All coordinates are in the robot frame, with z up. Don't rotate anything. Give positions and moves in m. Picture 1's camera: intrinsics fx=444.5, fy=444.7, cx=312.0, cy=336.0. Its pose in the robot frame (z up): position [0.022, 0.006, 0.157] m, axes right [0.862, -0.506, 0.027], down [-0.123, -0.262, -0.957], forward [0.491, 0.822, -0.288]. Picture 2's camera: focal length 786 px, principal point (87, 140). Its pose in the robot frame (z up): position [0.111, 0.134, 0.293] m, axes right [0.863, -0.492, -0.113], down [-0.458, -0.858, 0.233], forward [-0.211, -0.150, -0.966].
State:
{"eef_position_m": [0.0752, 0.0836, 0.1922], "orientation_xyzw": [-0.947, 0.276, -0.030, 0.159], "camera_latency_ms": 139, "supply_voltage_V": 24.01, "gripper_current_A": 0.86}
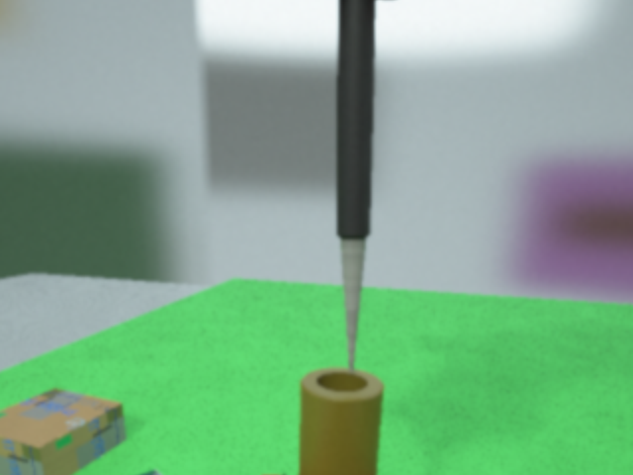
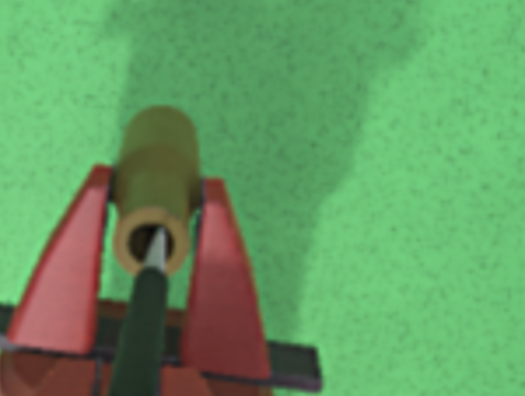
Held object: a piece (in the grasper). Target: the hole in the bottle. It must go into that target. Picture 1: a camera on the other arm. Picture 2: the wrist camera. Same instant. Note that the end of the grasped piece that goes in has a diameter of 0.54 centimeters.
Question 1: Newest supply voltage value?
24.01 V
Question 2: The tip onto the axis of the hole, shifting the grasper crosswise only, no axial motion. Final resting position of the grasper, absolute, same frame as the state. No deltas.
[0.0712, 0.0813, 0.1922]
